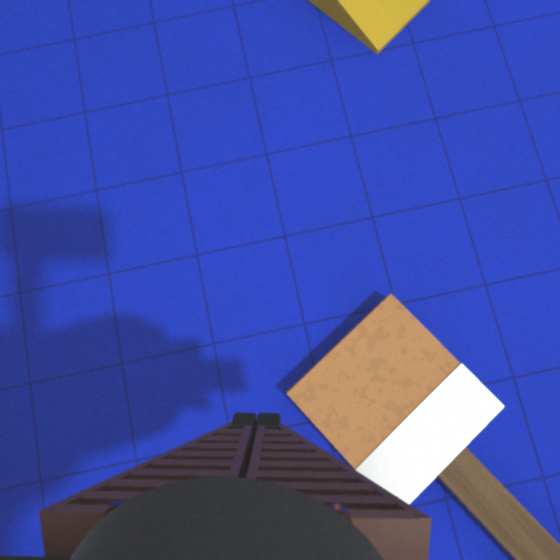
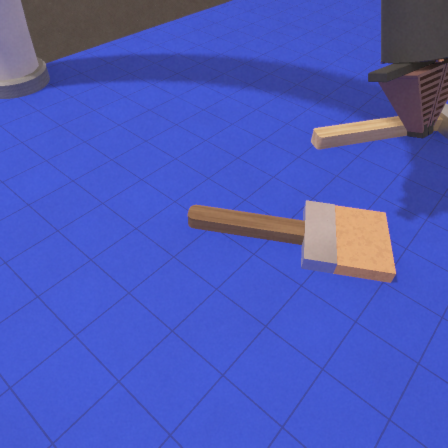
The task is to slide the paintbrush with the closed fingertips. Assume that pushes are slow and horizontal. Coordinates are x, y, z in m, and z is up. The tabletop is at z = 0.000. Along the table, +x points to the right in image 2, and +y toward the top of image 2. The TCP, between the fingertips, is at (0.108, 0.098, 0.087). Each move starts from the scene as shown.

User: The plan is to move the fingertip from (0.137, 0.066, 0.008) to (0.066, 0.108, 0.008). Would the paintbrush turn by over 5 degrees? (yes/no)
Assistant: yes

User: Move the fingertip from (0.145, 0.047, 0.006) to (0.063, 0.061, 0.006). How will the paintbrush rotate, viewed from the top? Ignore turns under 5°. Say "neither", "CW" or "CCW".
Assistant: neither

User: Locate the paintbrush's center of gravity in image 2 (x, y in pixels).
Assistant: (312, 234)
